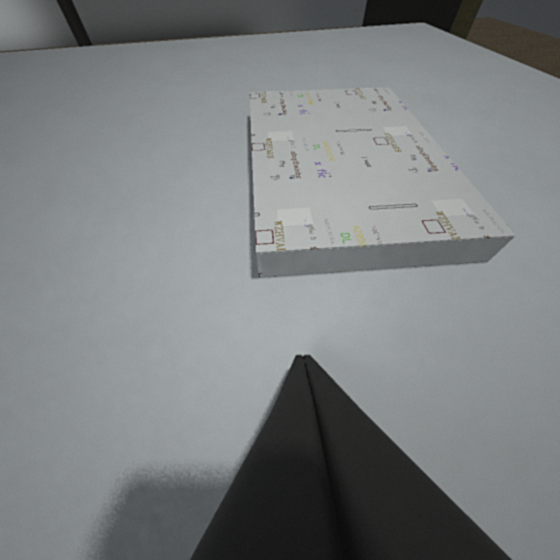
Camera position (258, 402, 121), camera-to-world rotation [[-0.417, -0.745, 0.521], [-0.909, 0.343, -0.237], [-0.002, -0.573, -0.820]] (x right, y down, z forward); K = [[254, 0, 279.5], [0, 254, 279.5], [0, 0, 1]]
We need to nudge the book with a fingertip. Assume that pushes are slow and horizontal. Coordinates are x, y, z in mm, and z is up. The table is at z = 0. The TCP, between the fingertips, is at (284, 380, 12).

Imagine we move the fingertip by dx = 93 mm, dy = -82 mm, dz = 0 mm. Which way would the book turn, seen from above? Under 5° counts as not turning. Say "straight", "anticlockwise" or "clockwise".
straight

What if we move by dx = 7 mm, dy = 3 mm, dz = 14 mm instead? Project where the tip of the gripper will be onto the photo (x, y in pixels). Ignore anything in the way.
(289, 338)

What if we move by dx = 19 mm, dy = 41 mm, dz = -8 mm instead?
(201, 369)

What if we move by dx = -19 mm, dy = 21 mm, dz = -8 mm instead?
(277, 436)
